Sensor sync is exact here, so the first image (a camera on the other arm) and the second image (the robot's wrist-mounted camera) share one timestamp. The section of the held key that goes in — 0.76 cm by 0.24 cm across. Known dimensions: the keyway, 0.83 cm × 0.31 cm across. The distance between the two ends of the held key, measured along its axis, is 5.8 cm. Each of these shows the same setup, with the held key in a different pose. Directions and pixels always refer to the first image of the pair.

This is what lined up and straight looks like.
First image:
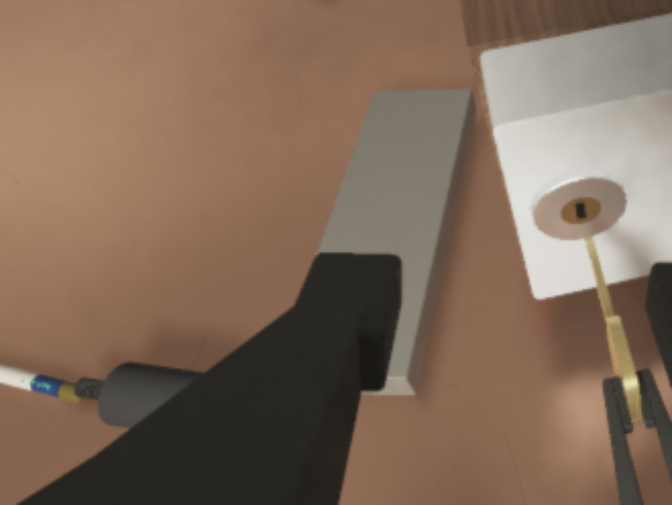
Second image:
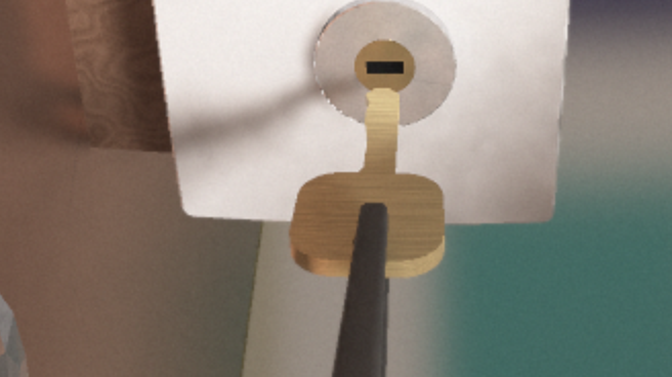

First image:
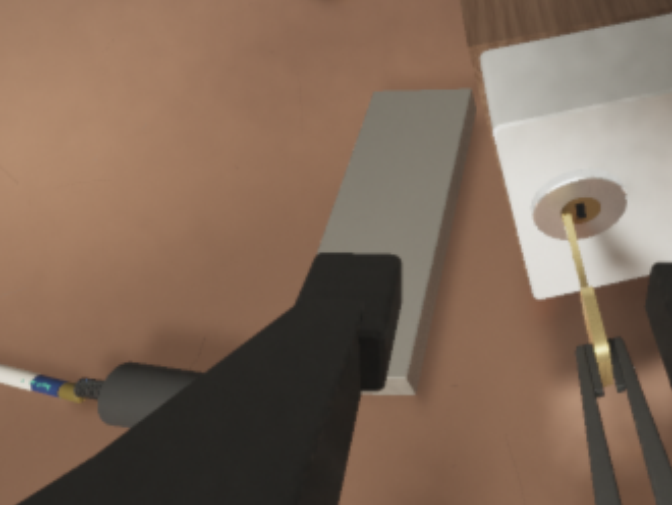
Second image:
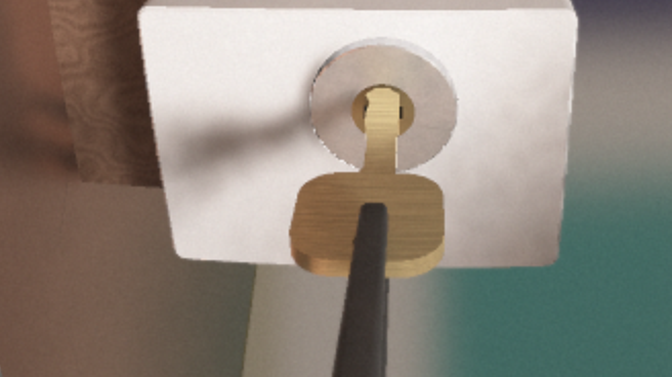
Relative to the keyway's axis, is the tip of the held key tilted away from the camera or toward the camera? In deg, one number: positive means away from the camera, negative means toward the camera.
0
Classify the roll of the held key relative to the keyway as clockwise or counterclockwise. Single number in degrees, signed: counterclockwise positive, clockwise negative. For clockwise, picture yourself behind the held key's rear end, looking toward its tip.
0
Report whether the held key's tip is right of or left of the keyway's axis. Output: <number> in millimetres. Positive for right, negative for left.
-5.0

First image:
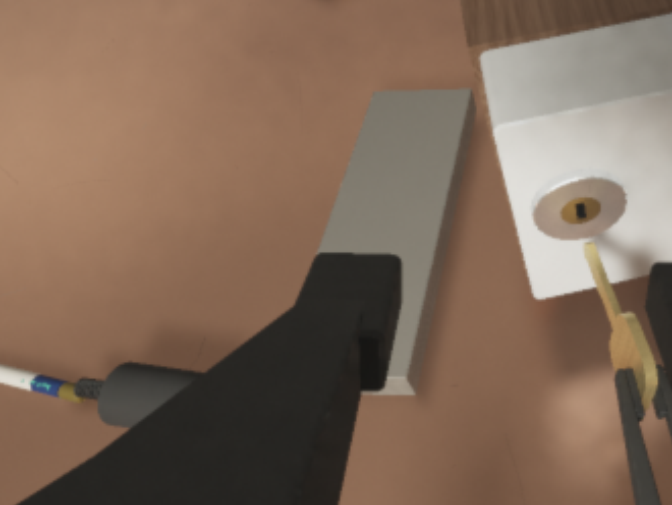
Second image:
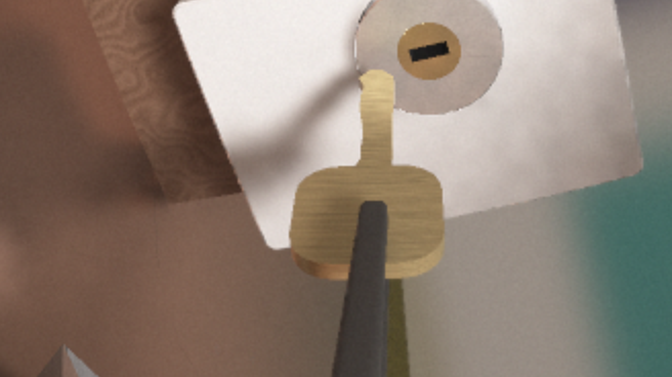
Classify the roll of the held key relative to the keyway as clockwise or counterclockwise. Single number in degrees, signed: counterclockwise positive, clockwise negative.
-13
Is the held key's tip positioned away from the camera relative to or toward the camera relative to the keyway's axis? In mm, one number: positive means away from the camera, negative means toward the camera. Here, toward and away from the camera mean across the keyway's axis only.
11.4
